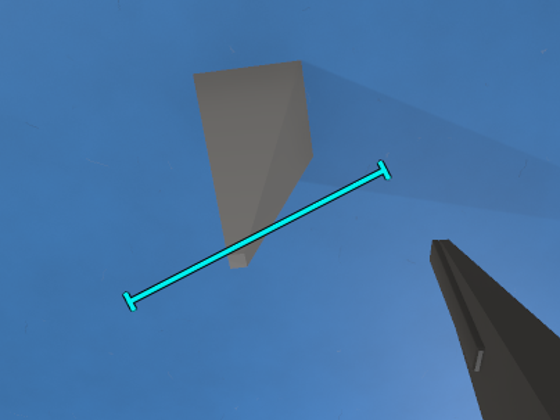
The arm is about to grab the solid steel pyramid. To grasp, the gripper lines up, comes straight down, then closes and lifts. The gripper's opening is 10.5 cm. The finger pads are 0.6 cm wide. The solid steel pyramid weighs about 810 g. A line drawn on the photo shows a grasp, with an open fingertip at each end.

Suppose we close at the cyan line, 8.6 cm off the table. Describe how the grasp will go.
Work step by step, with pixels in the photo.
Open fingertips: [129, 301] and [384, 170]
Way in: clear.
The fingers overlap it by 1.5 cm from their tips.
They meet a corner or a slope.
That's too steep for friction to hold.
Answer: It slips out as the fingers close.
